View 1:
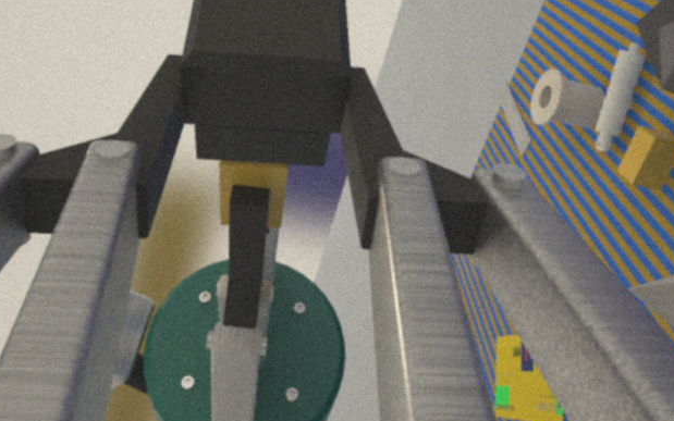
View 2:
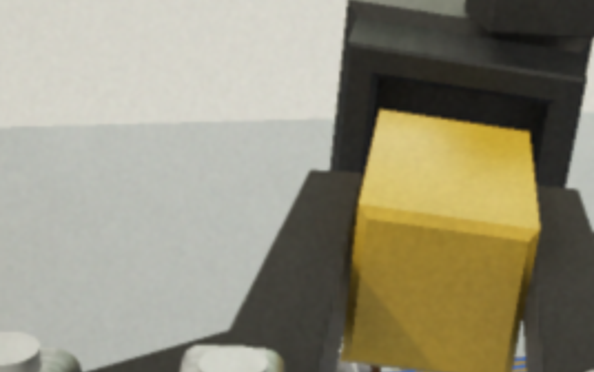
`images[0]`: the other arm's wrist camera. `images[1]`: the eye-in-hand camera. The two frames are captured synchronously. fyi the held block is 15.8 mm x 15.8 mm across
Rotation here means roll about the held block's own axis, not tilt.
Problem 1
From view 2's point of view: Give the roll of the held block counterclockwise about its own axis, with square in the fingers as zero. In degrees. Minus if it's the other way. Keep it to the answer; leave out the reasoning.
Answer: -4
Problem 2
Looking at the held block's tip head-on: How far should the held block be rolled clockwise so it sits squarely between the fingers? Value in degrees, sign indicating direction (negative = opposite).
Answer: 4
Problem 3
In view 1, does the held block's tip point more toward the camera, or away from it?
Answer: toward
